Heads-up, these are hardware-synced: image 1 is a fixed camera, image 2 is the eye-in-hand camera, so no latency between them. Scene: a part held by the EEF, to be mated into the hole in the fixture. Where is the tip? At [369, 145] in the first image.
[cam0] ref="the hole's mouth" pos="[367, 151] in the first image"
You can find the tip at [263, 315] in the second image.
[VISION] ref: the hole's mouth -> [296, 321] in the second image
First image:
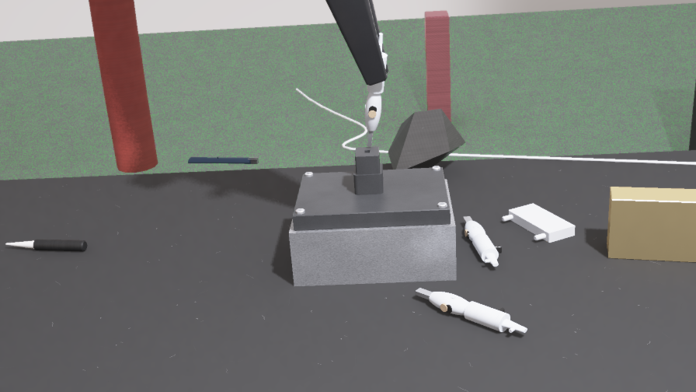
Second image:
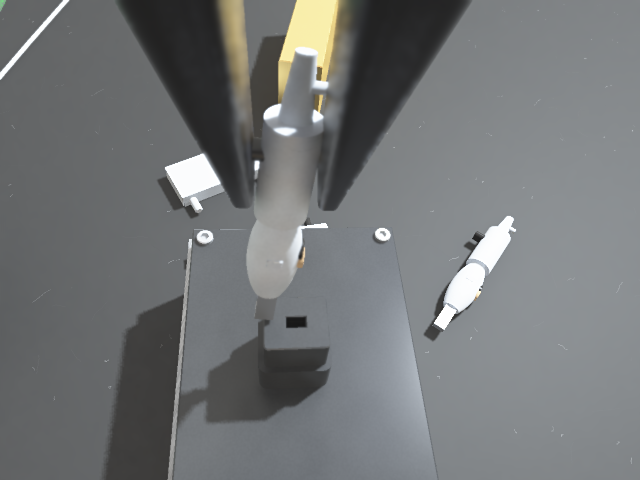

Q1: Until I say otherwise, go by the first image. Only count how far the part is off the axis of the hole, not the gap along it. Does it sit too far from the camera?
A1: Yes.

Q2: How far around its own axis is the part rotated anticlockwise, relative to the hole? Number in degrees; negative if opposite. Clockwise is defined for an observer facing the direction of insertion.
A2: -3

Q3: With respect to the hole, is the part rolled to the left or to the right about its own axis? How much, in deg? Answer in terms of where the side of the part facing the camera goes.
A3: Left, 3 deg

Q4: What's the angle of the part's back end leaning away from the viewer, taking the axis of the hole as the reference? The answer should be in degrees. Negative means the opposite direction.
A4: -6

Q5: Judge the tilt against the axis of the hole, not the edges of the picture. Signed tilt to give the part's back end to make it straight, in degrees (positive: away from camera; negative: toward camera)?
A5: +6°

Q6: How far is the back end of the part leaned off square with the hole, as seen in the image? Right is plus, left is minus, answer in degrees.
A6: 8°

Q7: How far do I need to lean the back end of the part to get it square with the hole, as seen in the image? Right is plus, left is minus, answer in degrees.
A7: -8°

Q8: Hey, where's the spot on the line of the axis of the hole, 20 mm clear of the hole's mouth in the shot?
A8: [365, 126]

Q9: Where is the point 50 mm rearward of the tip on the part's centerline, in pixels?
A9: [375, 85]

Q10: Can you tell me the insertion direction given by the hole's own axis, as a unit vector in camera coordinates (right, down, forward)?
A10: [0.06, 0.92, 0.39]

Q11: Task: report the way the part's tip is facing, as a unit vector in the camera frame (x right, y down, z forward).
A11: [-0.08, 0.87, 0.49]

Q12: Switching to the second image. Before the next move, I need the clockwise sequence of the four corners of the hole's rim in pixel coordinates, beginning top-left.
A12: [285, 316], [305, 316], [306, 327], [286, 327]

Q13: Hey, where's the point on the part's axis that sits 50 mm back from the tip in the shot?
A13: [282, 200]

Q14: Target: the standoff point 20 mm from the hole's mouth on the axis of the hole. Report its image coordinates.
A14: [298, 291]

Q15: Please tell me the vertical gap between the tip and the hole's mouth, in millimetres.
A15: 2 mm

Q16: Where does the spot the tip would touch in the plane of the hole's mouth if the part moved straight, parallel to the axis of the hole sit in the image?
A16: [263, 317]

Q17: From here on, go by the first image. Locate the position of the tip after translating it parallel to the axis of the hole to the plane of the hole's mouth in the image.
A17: [369, 146]

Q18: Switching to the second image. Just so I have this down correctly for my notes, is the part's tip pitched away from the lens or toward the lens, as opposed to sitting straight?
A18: Toward
